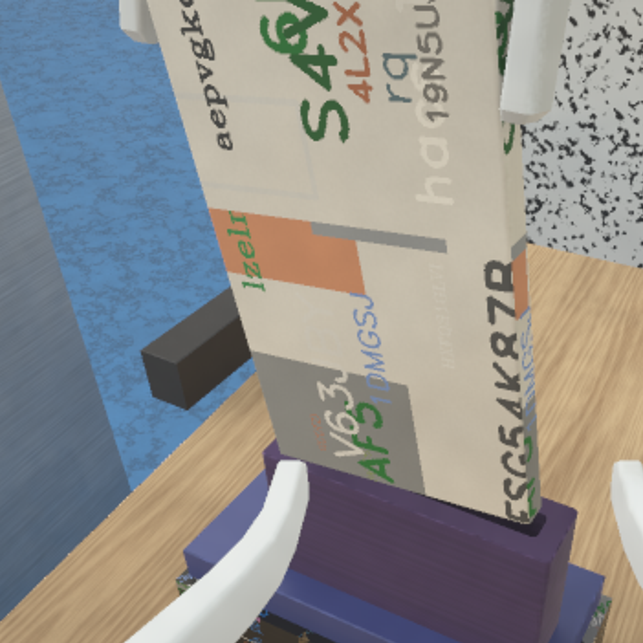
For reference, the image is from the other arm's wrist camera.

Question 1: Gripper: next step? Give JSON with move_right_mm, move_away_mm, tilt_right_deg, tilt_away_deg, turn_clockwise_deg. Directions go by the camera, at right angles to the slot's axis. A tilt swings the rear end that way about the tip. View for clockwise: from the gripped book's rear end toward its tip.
{"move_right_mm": 3.3, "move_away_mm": 11.7, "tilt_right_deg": 7, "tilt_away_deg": -4, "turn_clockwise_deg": -2}
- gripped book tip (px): [402, 478]
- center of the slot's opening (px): [415, 480]
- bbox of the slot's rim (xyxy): [291, 428, 549, 538]
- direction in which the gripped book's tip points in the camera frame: [0.10, 0.79, 0.61]
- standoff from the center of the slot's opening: 1.21 cm
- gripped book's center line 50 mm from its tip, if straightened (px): [399, 311]
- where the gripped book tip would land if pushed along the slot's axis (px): [403, 510]
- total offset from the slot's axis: 1.21 cm
